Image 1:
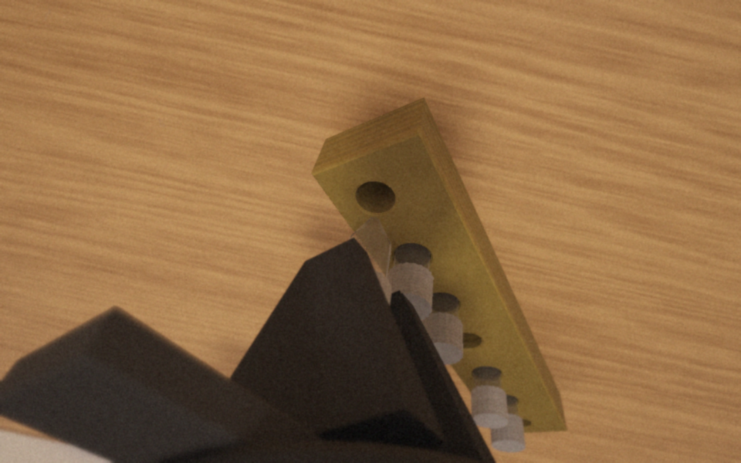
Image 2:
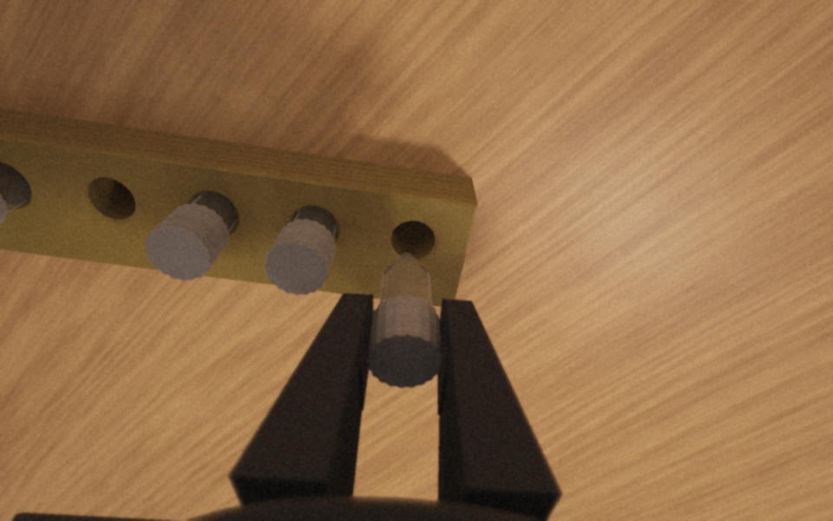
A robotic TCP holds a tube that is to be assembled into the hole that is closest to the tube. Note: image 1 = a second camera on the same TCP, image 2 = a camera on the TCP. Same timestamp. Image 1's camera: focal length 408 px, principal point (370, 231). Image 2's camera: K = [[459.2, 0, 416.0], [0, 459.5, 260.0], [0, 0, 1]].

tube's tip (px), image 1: (374, 220)
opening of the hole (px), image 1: (375, 199)
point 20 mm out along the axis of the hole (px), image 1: (365, 244)
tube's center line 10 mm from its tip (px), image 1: (370, 242)
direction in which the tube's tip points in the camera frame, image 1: [0.13, -0.66, 0.74]
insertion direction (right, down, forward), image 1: [0.14, -0.69, 0.71]
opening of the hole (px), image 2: (413, 241)
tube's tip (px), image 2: (406, 257)
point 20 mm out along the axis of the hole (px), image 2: (410, 280)
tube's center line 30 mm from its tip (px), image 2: (405, 332)
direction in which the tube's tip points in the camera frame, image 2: [-0.01, -0.56, 0.83]
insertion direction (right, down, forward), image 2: [0.02, -0.52, 0.85]
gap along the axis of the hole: 8.6 mm
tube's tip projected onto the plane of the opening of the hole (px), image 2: (407, 241)
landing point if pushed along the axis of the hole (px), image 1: (378, 202)
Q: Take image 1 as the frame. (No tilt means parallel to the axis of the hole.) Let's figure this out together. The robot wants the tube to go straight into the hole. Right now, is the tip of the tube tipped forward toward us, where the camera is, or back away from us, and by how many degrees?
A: Back away from us, 3 degrees.
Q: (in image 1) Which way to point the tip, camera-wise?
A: Toward the camera.
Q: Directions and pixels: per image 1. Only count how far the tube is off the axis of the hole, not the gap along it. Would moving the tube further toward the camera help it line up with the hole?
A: Yes
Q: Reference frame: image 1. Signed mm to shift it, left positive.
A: 1.1 mm
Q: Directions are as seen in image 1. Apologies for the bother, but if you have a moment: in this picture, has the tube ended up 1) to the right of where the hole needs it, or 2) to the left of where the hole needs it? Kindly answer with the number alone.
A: 1
